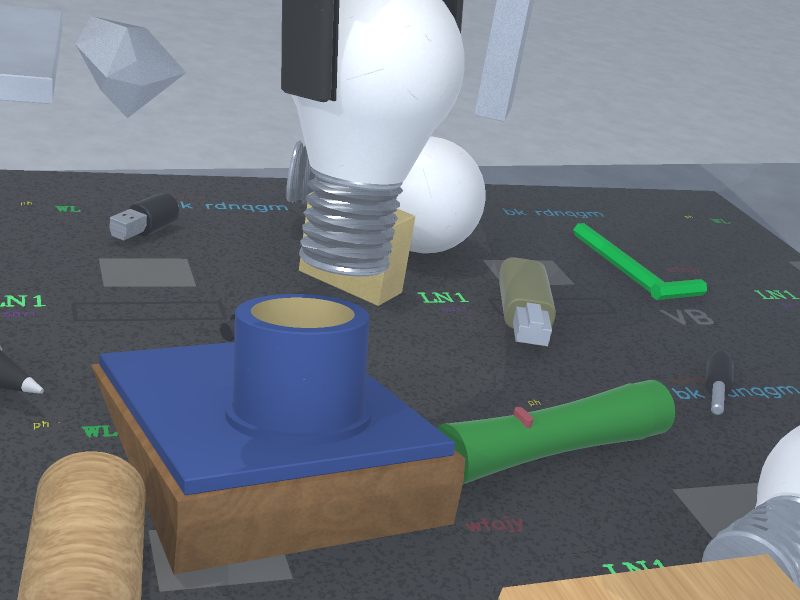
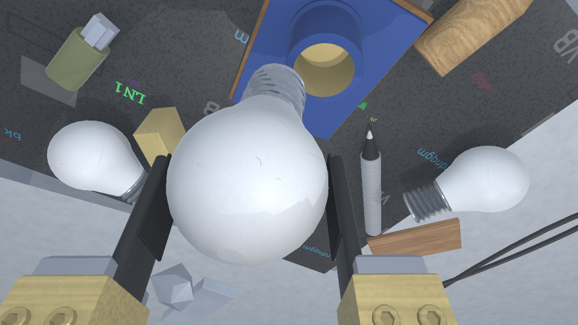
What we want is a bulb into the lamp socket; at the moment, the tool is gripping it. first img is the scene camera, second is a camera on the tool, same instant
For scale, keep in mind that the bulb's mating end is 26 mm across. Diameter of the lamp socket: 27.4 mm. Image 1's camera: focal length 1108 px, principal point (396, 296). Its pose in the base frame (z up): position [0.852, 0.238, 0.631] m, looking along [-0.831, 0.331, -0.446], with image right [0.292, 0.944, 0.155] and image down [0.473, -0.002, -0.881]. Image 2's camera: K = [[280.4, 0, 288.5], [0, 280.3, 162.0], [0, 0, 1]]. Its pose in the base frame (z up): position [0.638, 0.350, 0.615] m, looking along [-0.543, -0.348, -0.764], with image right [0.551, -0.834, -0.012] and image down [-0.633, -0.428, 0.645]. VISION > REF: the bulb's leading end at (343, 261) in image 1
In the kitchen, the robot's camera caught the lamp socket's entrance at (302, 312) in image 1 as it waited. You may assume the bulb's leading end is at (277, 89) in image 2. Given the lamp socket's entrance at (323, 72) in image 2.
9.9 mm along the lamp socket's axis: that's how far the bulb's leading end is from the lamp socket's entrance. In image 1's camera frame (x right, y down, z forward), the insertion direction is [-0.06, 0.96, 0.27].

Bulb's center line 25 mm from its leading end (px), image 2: (267, 123)
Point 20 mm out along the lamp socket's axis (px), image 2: (322, 100)
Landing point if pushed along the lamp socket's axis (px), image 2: (280, 76)
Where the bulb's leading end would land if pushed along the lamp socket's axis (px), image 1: (341, 296)
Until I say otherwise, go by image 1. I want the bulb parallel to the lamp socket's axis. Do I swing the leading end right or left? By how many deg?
6° right
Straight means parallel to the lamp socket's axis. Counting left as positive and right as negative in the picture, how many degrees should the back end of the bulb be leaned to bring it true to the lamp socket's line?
6°
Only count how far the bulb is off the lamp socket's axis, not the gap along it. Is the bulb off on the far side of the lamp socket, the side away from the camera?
Yes
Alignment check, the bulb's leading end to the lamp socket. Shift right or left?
Left
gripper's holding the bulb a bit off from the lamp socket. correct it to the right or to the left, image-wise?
to the left
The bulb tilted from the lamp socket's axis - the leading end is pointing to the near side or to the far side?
Far side
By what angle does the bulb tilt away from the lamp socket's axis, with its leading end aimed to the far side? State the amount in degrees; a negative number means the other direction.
+4
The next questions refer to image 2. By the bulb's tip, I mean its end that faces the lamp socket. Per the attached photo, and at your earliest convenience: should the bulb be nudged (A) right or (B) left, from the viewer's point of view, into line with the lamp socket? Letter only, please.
A
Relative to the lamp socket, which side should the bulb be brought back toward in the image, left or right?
Right
